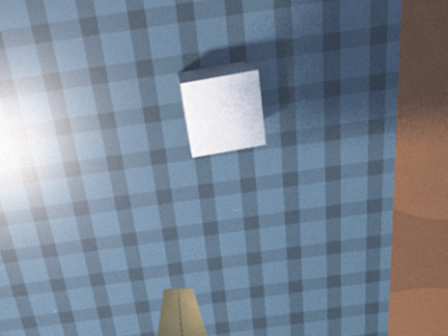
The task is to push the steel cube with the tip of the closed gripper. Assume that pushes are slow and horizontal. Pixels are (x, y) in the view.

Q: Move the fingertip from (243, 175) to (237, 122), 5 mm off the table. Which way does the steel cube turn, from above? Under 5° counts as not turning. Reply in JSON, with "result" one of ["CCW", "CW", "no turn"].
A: {"result": "CCW"}
